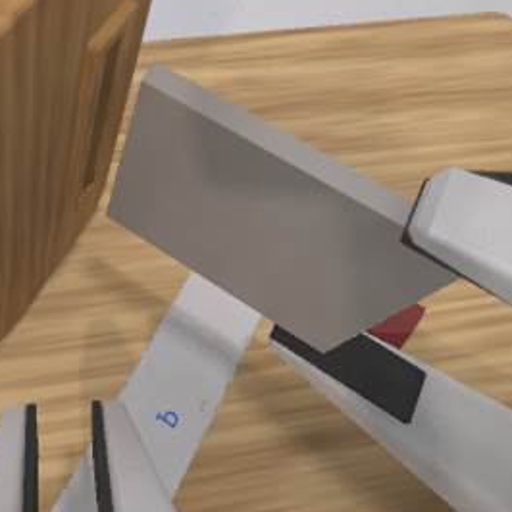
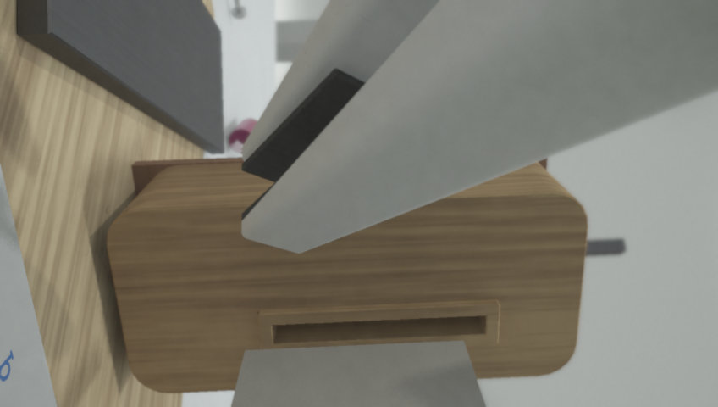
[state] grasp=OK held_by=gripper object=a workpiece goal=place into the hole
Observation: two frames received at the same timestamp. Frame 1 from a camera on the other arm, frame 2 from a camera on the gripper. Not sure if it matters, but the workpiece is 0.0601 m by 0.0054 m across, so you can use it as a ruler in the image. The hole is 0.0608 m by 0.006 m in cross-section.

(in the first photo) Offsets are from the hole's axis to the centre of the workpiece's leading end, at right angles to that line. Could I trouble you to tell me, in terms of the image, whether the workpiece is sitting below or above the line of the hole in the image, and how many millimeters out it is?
Below, 0.8 mm
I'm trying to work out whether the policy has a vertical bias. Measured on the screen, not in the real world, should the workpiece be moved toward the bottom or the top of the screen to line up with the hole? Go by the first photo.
Top
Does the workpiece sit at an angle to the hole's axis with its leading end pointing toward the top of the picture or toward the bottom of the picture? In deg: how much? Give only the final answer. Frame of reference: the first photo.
0°
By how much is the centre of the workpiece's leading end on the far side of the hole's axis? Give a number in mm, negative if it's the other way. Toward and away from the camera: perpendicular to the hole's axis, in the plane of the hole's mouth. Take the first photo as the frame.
7.9
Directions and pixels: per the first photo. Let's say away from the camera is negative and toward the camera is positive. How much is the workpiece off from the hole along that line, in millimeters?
-7.9 mm
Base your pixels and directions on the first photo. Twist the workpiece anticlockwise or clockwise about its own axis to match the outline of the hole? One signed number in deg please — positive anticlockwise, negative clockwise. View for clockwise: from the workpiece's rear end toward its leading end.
0
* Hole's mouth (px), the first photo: [98, 131]
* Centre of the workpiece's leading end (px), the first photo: [125, 151]
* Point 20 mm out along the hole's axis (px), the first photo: [180, 179]
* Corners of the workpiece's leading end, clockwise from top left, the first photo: [155, 61], [115, 200], [105, 215], [141, 80]
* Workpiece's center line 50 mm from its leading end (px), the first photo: [334, 275]
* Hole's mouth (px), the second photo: [379, 330]
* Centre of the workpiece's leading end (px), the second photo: [355, 353]
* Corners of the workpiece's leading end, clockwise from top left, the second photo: [245, 349], [463, 340], [463, 356], [247, 366]
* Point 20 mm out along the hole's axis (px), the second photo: [384, 372]
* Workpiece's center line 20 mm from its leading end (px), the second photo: [356, 399]
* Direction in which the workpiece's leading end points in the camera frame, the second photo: [-0.03, -0.33, 0.94]
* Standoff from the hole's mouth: 6.1 mm
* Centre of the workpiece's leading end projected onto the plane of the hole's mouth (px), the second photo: [354, 341]
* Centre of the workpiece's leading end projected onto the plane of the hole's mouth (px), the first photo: [102, 138]
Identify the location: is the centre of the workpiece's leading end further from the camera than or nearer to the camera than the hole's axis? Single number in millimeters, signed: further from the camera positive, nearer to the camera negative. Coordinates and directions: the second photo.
3.0
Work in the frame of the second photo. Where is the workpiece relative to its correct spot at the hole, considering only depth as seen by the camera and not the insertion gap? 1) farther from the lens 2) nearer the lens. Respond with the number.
1
